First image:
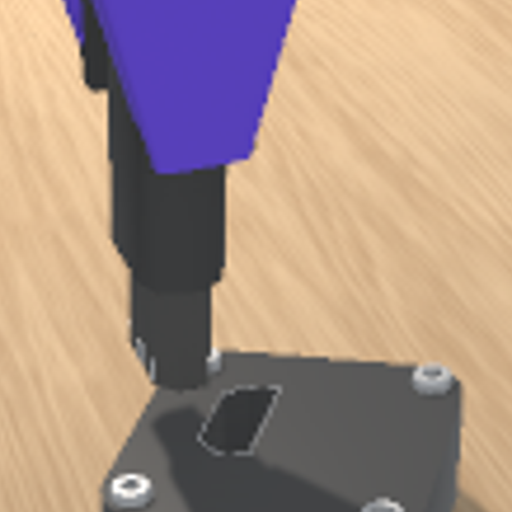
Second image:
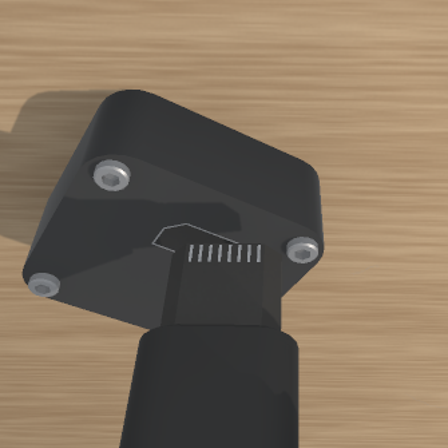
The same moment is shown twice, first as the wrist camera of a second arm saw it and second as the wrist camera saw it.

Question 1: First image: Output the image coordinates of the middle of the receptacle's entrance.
(237, 419)
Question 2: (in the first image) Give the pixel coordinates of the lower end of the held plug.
(166, 360)
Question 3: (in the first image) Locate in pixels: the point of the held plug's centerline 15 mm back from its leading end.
(166, 270)
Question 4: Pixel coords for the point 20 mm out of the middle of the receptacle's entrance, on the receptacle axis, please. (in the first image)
(233, 301)
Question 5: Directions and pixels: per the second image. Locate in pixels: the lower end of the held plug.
(227, 256)
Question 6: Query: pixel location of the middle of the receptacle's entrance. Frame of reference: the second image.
(208, 248)
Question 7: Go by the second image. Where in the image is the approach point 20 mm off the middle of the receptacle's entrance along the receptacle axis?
(199, 337)
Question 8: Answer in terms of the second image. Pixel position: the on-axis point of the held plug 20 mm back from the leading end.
(217, 361)
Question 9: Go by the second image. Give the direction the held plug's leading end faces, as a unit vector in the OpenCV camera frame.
[0.02, -0.69, 0.72]
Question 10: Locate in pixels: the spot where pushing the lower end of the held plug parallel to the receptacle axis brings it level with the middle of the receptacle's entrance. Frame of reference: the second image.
(230, 215)
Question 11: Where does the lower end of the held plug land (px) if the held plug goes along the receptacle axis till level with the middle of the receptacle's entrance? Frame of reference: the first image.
(169, 416)
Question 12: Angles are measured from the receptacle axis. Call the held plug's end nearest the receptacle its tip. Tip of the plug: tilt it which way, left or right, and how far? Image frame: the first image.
3° to the right
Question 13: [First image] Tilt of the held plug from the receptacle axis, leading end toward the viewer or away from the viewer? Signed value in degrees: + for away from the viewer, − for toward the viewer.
1
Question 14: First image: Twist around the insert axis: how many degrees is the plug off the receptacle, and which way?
32°, counterclockwise
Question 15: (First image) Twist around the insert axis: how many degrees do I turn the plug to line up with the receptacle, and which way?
32°, clockwise
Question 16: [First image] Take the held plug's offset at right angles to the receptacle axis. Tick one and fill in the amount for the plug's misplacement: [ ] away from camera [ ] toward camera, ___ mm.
Away from camera, 2.3 mm
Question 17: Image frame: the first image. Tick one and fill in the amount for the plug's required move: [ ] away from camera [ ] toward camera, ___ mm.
Toward camera, 2.3 mm
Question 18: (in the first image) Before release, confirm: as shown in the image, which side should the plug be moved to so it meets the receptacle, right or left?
Right
